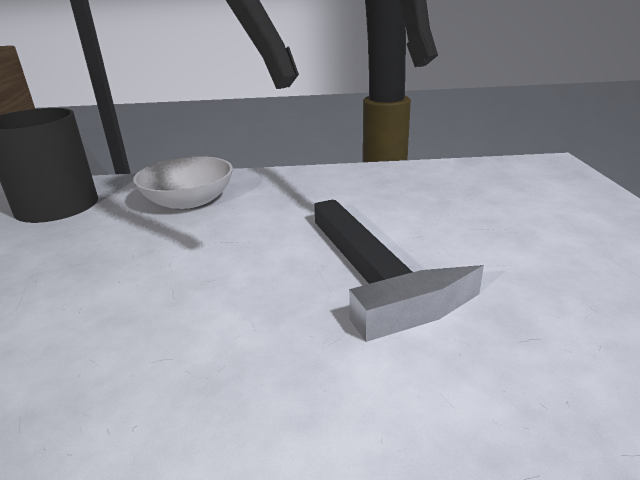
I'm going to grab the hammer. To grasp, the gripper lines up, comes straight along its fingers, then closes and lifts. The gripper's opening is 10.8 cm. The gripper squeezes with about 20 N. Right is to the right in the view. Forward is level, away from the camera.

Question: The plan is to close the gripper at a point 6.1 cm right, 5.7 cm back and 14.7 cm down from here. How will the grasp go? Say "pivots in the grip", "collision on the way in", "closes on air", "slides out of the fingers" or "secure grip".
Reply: collision on the way in
